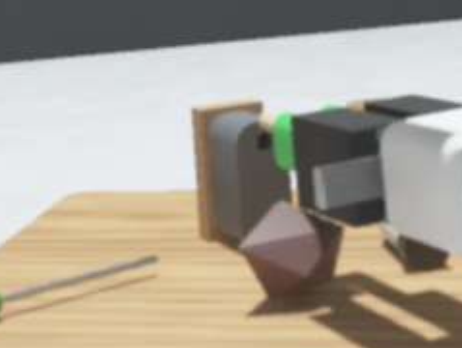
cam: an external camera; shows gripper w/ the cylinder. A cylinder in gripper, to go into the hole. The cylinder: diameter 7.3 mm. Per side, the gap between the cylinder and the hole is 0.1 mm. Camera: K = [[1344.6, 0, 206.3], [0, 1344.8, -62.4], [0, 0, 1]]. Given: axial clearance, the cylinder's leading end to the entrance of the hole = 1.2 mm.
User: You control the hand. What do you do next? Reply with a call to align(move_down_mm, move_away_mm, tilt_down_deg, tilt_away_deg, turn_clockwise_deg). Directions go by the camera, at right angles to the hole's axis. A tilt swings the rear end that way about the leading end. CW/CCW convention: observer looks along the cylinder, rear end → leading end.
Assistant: align(9.2, 3.6, -2, 1, 0)
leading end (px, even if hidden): [265, 120]
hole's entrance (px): [264, 142]
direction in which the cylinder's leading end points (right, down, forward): [-0.38, -0.04, 0.93]
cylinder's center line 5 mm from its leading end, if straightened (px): [270, 122]
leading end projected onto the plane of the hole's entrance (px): [264, 120]
